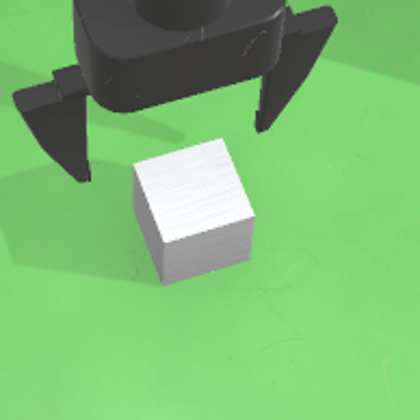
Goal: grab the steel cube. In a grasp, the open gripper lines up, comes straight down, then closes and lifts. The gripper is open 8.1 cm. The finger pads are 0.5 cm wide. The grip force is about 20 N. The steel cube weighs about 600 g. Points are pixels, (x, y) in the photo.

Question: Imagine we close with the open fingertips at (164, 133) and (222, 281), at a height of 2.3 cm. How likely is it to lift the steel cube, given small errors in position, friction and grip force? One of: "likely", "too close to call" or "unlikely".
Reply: likely
